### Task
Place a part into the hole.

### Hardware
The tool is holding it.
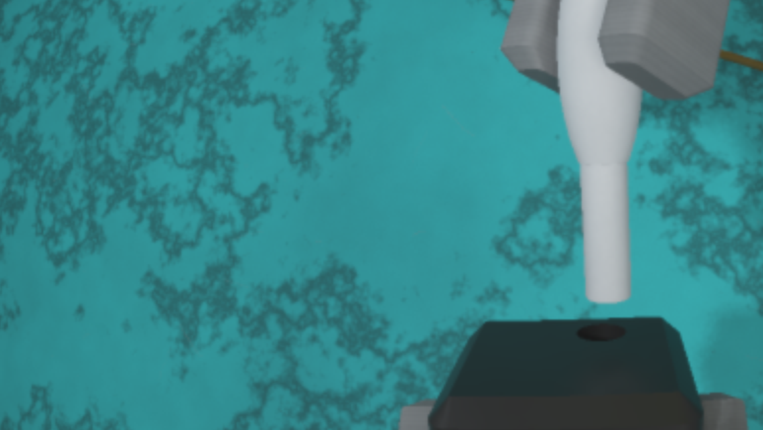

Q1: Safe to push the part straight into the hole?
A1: No. Shift the part 1.1 mm left and 2.0 mm to the far side. Then slide it straight in.
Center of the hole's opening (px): (601, 332)
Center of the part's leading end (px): (608, 296)
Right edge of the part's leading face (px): (631, 295)
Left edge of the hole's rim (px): (576, 333)
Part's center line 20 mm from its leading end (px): (602, 124)

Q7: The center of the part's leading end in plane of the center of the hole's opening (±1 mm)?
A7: No
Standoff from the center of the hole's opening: 5.2 mm
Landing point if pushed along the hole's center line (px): (610, 337)
